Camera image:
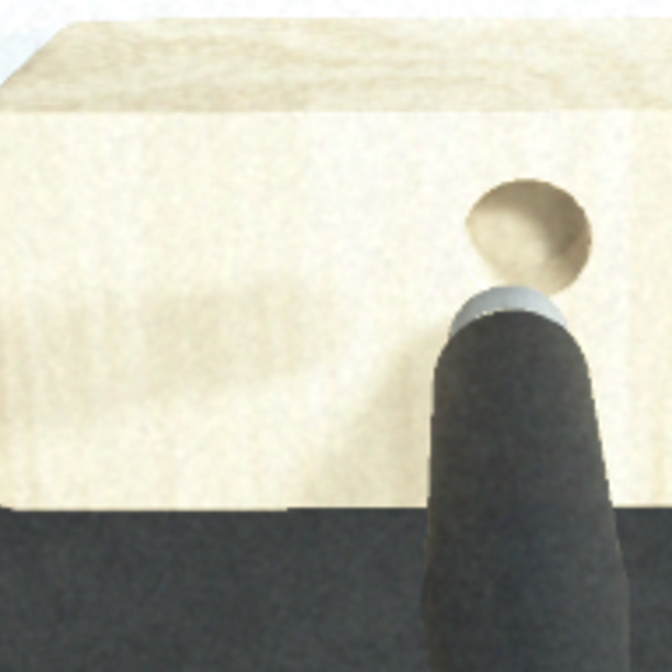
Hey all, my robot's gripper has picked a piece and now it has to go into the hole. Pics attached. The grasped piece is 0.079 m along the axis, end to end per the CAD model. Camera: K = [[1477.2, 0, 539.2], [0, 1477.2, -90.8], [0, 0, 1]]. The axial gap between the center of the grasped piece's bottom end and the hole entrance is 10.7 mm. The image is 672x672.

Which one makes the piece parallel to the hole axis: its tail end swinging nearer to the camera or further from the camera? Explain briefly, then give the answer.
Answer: Leading end at x=508, y=338
30 mm back along its center line: x=520, y=525
If it were straight, that would be at x=501, y=538
The difference has a component of 13.1 px nearer to the camera
At about 11.88 px/mm, that's 13.1 / 11.88 = 1.1 mm
Its tail end leans asin(1.1 / 30) = 2° that way, so its leading end points further from the camera
Final answer: Further

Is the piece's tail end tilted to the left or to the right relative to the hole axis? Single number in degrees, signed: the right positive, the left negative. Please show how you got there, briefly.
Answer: Leading end at x=508, y=338
30 mm back along its center line: x=520, y=525
If it were straight, that would be at x=501, y=538
The difference has a component of 19.2 px to the right
At about 13.39 px/mm, that's 19.2 / 13.39 = 1.4 mm
Its tail end leans asin(1.4 / 30) = 3° that way, so its leading end points to the left
Final answer: 3

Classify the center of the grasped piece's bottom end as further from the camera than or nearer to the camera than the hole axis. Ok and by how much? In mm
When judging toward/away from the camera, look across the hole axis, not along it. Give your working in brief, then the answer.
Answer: Leading end at x=508, y=338, hole at x=526, y=241
Gap along the axis ≈ 10.7 mm
Pushed straight in, it lands at x=510, y=286
Its miss has a component of 45.5 px further from the camera
Scale that way ≈ 9.14 px/mm
Offset = 45.5 / 9.14 = 5.0 mm
Final answer: Further, 5.0 mm

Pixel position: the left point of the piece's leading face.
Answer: x=450, y=338

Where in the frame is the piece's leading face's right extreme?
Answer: x=566, y=339

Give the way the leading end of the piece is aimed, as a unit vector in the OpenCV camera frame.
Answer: [-0.05, -0.18, 0.98]

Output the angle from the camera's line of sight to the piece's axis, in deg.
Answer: 26°
